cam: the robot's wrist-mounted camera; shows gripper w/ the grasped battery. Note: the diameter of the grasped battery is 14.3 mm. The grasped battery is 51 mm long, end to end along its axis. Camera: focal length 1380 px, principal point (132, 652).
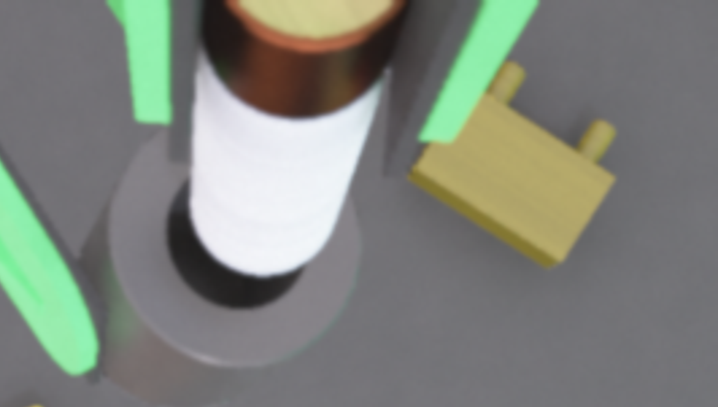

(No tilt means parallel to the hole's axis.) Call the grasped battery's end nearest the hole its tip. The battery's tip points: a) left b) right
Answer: b
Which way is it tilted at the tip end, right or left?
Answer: right
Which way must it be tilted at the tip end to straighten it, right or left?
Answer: left
